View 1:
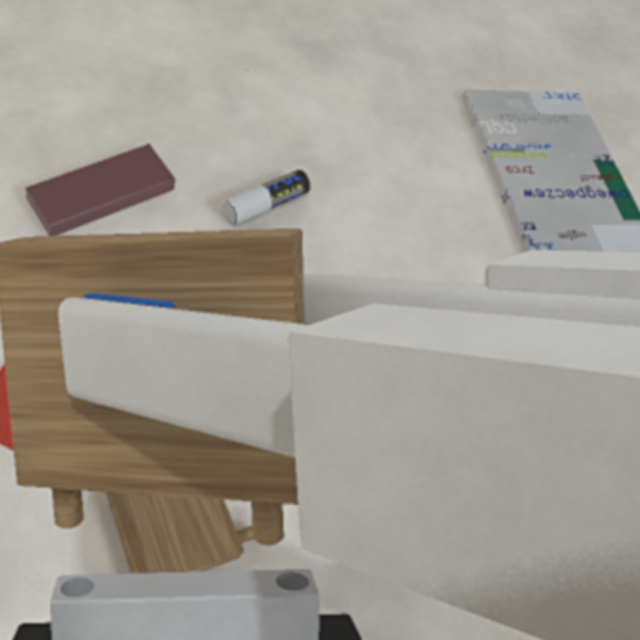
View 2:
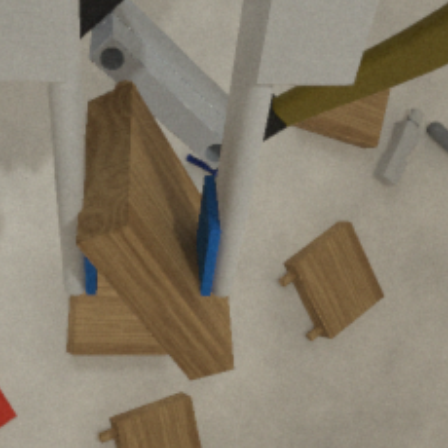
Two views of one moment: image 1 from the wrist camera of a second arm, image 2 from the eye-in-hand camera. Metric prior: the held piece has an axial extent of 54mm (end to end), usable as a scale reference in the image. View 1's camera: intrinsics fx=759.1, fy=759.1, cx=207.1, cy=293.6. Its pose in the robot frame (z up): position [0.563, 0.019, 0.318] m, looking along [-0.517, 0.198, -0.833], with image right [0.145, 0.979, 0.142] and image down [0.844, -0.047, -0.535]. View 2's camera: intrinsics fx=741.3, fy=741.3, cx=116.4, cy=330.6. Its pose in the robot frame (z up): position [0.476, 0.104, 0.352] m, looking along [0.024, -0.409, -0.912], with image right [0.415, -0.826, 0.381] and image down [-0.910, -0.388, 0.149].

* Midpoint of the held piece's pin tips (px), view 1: (165,531)
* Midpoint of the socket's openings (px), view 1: (185,584)
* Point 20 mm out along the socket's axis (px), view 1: (183,478)
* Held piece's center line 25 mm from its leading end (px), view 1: (156,397)
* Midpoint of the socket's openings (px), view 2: (166,108)
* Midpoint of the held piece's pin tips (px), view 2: (161,146)
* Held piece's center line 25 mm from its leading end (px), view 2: (162,217)
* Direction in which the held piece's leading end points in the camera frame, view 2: [0.03, -0.80, 0.60]
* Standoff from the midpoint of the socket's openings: 7.5 mm
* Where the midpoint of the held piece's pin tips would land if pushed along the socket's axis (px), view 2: (161,129)
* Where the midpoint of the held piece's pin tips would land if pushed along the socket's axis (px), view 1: (166,568)

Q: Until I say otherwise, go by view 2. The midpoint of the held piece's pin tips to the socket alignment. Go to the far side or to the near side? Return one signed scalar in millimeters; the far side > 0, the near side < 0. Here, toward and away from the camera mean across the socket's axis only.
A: -6.0

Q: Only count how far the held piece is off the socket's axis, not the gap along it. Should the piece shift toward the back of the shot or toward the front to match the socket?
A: Toward the front

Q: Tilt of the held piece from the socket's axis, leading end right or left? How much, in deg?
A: 0 degrees

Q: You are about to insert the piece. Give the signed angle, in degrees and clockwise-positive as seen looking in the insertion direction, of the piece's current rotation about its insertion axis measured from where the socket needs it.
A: +18°

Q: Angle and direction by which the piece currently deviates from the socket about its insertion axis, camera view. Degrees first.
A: 18° clockwise

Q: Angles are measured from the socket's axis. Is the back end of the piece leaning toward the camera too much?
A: No

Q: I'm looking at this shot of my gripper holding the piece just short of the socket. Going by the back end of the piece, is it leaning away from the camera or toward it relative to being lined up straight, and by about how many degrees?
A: Away from the camera, 3°

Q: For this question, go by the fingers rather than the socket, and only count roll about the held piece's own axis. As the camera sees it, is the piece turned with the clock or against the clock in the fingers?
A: against

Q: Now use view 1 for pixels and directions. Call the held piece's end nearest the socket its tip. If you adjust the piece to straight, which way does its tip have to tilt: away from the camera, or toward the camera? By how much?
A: Away from the camera, 2 degrees

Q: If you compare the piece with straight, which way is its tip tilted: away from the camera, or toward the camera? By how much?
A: Toward the camera, 2 degrees
